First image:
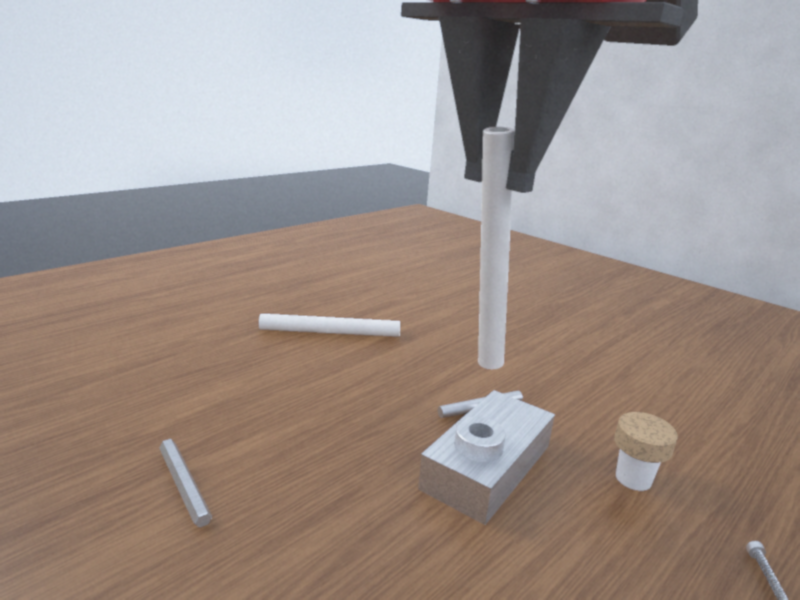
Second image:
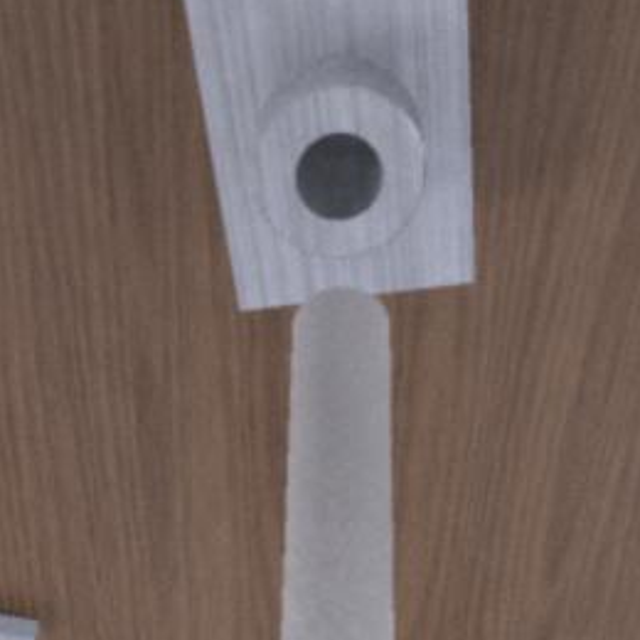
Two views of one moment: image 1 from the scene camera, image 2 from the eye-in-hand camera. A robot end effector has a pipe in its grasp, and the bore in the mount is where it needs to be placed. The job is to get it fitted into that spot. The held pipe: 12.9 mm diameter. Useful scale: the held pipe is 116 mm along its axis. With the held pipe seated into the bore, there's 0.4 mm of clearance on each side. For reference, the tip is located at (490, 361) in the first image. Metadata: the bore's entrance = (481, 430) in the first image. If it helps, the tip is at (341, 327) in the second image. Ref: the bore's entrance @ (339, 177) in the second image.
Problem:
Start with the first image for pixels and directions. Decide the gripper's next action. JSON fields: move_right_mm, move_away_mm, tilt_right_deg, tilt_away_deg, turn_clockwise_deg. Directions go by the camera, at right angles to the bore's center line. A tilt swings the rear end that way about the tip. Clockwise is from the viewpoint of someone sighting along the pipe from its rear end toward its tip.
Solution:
{"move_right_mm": 0.0, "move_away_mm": -0.1, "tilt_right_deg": 5, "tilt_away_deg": 7, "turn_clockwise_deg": 0}
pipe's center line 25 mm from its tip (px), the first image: (492, 319)
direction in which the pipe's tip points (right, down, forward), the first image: [0.05, 0.88, 0.48]
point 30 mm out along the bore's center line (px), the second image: (340, 281)
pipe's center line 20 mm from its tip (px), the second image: (339, 435)
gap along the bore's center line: 41.8 mm
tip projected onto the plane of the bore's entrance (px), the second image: (338, 177)
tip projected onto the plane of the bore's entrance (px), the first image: (480, 430)
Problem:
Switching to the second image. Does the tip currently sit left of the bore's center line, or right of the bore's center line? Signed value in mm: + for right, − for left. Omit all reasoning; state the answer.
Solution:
-0.1
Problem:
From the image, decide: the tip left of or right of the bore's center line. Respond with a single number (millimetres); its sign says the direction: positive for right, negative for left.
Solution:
-0.1
